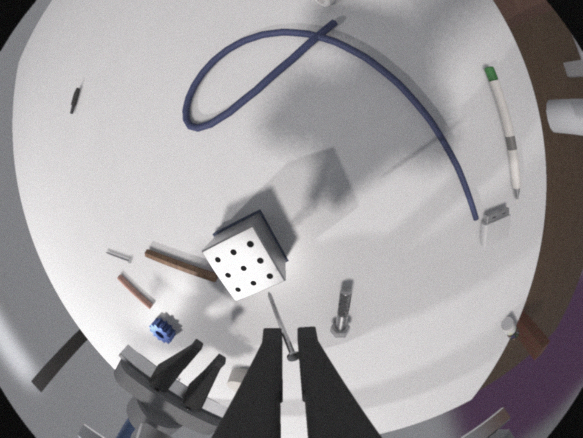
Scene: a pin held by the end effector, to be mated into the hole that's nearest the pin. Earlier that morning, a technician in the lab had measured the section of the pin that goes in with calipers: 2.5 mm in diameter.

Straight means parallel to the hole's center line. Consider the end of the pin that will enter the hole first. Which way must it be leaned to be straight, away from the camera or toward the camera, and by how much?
Toward the camera, 2°
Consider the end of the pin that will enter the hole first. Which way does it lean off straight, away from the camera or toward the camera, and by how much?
Away from the camera, 2°
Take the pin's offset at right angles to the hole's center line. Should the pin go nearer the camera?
Yes
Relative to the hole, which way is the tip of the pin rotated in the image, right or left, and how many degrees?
Left, 15 degrees
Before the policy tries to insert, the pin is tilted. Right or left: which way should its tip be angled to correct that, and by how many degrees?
Right, 15 degrees
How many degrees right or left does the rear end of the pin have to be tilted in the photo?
15° left.
